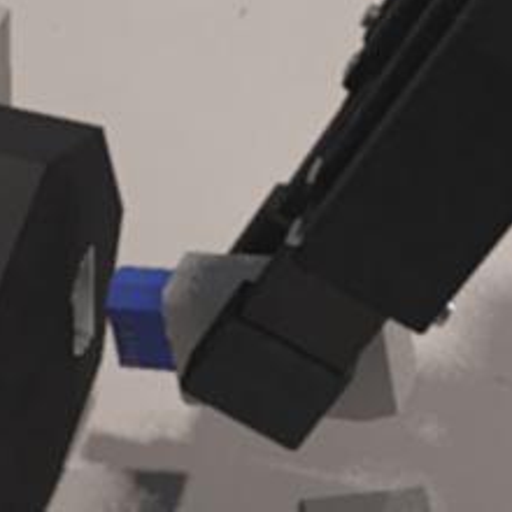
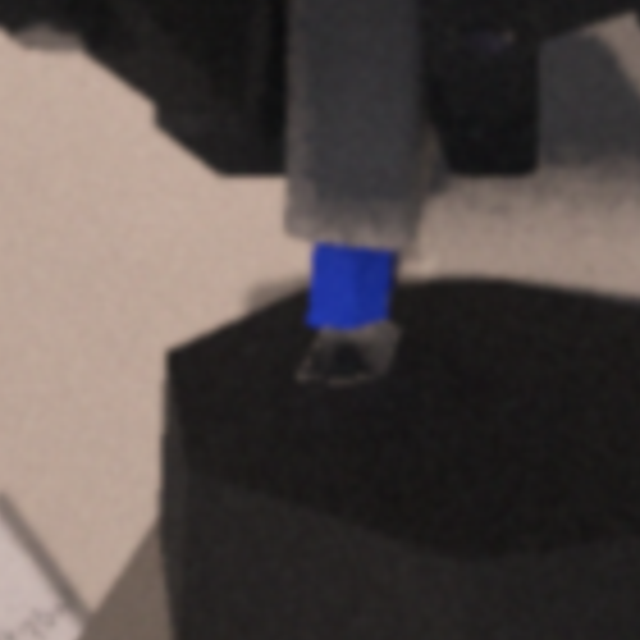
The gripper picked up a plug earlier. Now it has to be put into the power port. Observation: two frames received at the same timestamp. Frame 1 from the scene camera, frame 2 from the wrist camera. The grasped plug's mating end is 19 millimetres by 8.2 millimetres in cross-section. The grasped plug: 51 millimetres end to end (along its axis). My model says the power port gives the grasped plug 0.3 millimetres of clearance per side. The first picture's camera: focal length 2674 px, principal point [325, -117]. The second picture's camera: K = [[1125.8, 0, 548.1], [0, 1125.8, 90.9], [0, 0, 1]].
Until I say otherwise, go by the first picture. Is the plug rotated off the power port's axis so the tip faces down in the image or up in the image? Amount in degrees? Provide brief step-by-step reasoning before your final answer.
Tip at [120, 322]
50 mm back along its center line: [392, 345]
If it were straight, that would be at [396, 387]
The difference has a component of 39.7 px up in the image
At about 5.98 px/mm, that's 39.7 / 5.98 = 6.6 mm
Its rear end leans asin(6.6 / 50) = 8° that way, so its tip points down in the image
Final answer: Down, 8°
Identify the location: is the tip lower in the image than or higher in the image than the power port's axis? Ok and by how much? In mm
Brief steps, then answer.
Tip at [120, 322], power port at [83, 306]
Gap along the axis ≈ 6.9 mm
Pushed straight in, it lands at [83, 313]
Its miss has a component of 7.1 px down in the image
Scale that way ≈ 5.8 px/mm
Offset = 7.1 / 5.8 = 1.2 mm
Final answer: Lower, 1.2 mm
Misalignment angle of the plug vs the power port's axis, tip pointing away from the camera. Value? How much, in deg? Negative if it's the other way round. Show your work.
If it were straight, the plug would be seen about 75° from end-on
It's seen about 67° from end-on
Its rear end leans 75 - 67 = 8° closer to the camera, so its tip points farther from the camera
Final answer: 8
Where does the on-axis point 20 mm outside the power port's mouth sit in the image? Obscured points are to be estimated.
[191, 331]
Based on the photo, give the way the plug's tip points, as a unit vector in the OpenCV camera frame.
[-0.94, -0.02, 0.33]
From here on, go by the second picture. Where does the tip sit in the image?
[360, 288]
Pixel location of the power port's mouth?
[354, 347]
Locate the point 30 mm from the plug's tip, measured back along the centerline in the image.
[372, 53]
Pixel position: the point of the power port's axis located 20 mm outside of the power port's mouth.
[365, 186]
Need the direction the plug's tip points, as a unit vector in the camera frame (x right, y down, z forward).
[-0.10, 0.93, 0.34]
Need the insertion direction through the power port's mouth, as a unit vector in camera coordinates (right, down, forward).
[-0.09, 0.98, 0.15]
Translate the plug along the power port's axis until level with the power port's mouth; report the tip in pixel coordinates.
[356, 342]
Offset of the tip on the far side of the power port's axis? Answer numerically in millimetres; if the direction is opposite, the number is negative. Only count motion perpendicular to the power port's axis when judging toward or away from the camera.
1.7
